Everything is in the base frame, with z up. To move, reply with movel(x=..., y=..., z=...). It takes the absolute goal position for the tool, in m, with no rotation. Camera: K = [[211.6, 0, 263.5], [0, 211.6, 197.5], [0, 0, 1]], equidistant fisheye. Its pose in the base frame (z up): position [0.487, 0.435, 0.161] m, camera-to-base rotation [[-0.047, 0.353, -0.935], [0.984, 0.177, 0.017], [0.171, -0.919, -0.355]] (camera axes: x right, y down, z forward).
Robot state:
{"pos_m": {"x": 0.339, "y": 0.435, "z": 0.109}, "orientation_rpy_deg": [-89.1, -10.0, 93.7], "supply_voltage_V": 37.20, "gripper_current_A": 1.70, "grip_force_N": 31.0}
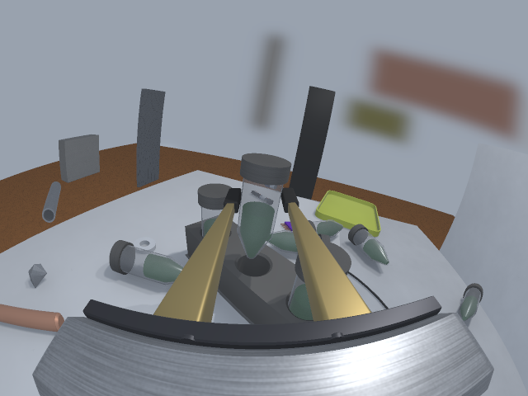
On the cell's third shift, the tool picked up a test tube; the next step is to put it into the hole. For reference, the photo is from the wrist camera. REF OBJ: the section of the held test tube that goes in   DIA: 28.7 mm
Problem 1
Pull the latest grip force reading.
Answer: 31.0 N
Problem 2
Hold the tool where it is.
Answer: movel(x=0.339, y=0.435, z=0.109)
